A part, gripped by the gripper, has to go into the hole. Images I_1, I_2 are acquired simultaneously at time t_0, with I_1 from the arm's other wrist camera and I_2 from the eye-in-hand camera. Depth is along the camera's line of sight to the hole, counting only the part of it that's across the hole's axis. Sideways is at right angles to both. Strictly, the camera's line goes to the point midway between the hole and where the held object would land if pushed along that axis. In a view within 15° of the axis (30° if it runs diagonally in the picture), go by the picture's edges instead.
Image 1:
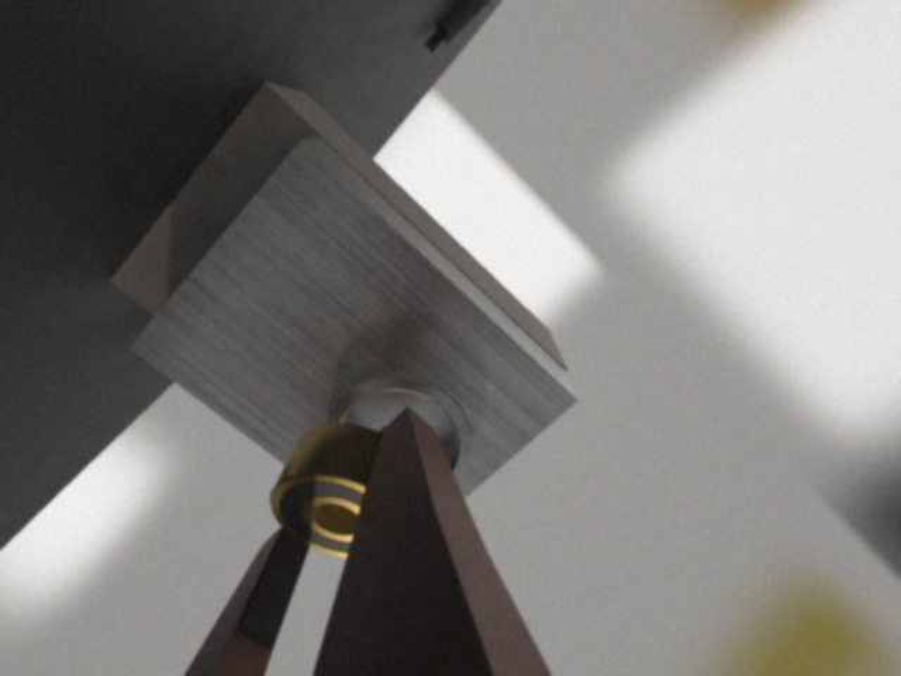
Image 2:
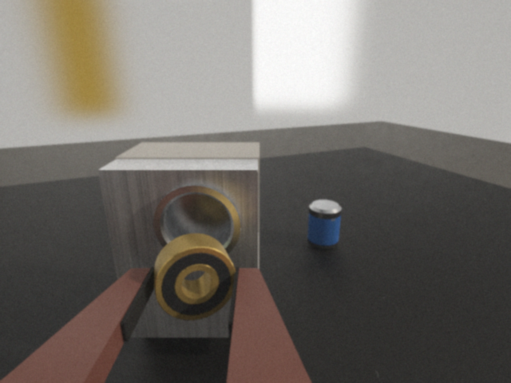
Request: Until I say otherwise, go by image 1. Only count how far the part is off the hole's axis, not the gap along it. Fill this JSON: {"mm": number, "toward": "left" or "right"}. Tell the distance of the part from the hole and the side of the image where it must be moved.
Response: {"mm": 7.3, "toward": "right"}
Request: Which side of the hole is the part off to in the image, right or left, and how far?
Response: Left, 7.3 mm
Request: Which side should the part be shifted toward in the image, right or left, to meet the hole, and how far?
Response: Right, 7.3 mm
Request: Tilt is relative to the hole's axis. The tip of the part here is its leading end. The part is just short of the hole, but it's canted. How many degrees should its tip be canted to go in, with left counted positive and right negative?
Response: +4°
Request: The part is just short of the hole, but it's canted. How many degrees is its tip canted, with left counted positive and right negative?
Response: -4°
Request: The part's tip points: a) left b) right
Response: b
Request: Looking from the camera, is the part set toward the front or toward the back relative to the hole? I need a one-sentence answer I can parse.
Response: It is set toward the front.
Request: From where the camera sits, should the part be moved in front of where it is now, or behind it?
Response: behind
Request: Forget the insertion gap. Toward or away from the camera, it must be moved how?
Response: Away from the camera
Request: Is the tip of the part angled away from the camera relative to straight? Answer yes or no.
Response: no
